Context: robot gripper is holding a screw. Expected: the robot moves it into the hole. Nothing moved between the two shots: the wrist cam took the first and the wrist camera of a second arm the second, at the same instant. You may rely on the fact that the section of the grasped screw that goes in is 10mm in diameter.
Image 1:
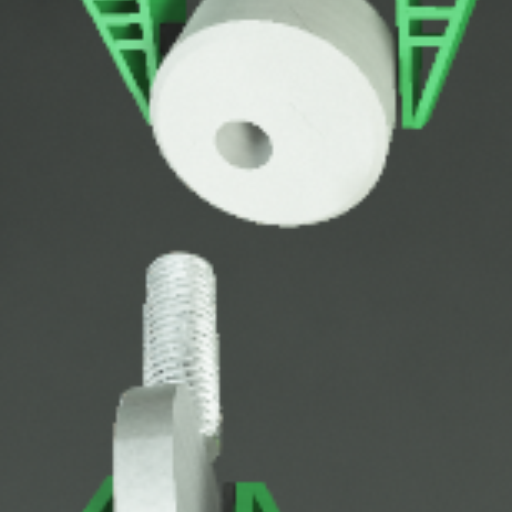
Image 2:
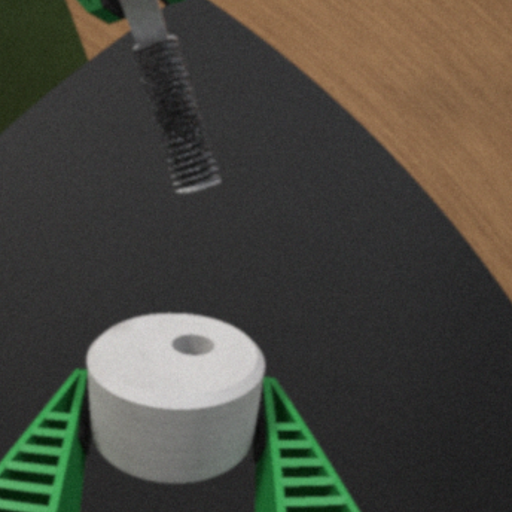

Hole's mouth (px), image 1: (243, 145)
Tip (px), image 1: (179, 276)
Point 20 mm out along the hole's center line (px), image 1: (211, 214)
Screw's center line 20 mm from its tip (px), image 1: (181, 382)
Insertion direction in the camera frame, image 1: [0.36, -0.68, 0.64]
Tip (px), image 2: (198, 188)
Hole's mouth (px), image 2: (193, 344)
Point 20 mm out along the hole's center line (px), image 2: (197, 263)
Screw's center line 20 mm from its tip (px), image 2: (170, 94)
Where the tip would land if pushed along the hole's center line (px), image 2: (191, 348)
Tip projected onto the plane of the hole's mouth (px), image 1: (244, 136)
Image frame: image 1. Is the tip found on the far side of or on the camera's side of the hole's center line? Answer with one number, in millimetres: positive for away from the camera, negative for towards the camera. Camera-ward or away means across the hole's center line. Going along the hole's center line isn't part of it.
-2
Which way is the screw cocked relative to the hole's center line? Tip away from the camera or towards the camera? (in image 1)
Away
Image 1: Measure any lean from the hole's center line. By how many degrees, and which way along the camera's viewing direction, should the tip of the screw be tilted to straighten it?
5° toward the camera
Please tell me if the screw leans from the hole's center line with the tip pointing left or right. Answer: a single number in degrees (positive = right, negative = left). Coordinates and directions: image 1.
-17
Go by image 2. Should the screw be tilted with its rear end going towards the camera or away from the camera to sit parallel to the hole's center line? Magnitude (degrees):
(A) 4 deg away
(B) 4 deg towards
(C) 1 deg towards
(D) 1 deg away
B
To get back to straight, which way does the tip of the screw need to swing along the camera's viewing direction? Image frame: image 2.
Away from the camera
